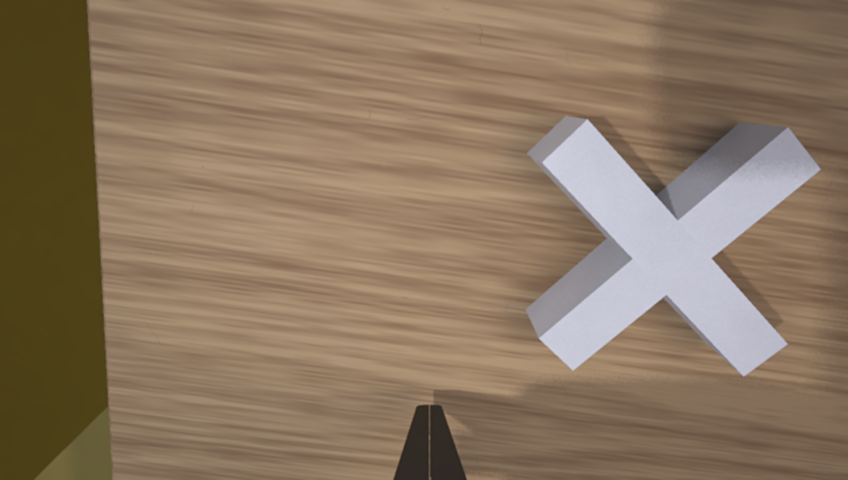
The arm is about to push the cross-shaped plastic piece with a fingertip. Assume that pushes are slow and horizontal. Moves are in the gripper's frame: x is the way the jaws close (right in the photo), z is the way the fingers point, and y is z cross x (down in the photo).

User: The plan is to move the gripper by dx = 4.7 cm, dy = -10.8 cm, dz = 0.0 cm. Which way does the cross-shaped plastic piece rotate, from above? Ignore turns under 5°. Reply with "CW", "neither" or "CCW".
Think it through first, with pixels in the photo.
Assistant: The push goes from [429, 410] to [578, 112].
In the photo, it goes mostly up.
The center of mass is at [655, 247].
The push's line passes left of the center of mass.
Pushing up, left of the center of mass, turns it clockwise.
Answer: CW

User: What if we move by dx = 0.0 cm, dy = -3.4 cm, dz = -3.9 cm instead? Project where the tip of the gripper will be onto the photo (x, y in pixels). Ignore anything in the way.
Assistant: [429, 396]

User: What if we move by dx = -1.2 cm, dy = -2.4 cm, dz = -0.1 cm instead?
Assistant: [394, 354]

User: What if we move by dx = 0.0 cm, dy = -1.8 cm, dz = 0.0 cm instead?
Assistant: [428, 367]

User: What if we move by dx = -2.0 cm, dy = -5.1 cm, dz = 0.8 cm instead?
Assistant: [371, 275]
